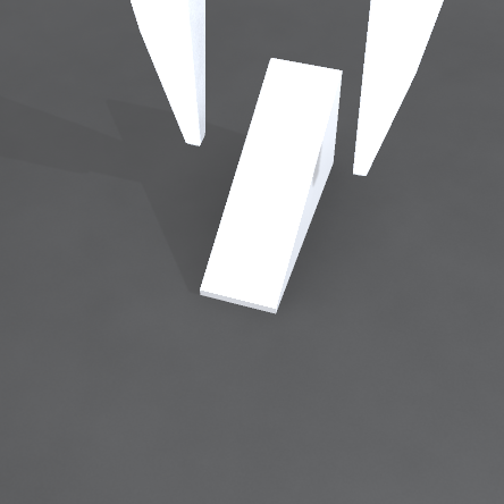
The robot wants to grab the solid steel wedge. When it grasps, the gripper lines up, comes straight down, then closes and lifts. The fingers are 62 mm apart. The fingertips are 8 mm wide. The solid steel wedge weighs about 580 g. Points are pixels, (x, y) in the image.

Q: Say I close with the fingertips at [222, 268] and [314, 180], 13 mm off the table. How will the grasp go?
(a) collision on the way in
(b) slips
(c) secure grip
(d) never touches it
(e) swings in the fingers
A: a
